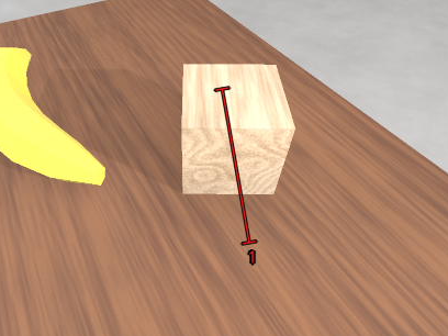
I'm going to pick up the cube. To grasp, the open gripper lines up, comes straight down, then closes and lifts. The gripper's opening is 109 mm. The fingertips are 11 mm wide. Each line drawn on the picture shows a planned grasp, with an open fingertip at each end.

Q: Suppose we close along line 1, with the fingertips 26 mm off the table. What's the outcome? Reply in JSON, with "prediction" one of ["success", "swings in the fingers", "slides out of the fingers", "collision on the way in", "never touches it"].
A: {"prediction": "success"}
